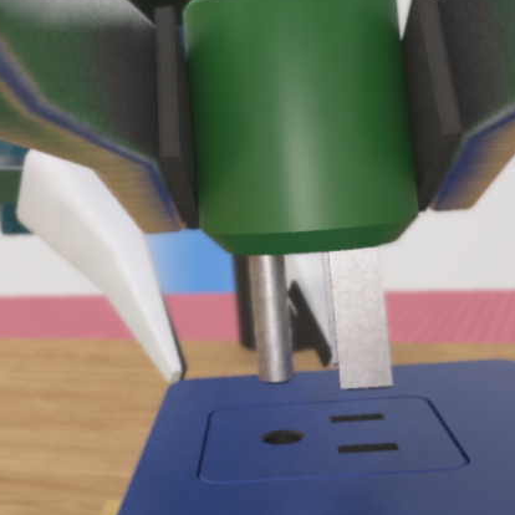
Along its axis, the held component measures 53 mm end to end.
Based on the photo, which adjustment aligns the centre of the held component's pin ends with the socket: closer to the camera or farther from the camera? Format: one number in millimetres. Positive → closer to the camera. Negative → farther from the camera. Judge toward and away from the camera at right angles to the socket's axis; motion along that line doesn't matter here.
-6.1
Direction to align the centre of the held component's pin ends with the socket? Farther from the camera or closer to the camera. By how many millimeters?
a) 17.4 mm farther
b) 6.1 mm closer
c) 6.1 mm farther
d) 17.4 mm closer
c
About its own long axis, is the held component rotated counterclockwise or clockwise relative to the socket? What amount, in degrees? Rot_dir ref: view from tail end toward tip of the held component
0°
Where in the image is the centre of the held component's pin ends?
[321, 377]
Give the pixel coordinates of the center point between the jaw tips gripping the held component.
[299, 157]
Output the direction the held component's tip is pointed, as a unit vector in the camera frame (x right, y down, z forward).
[0.08, 0.99, -0.08]
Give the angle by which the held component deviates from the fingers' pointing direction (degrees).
69°
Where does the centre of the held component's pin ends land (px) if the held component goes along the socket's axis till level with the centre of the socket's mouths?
[328, 449]
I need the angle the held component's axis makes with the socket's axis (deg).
0°
